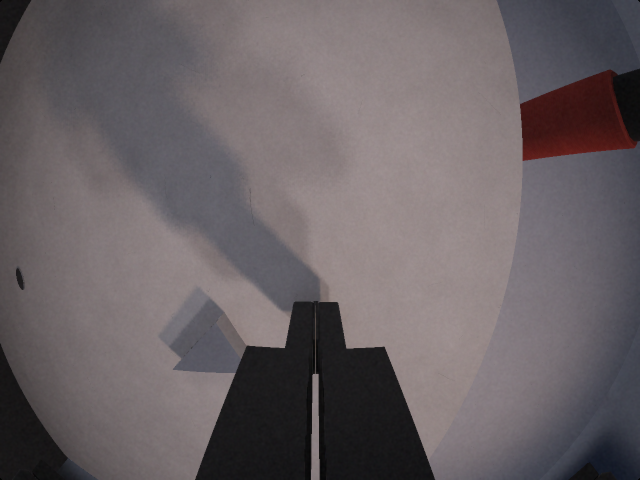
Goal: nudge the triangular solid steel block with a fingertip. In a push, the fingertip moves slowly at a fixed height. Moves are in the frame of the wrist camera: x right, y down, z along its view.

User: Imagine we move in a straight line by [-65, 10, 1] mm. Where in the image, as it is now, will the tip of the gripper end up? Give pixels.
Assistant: [197, 327]

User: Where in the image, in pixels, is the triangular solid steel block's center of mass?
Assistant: [214, 351]

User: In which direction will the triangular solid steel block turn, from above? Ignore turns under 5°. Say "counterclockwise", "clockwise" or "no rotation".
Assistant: counterclockwise
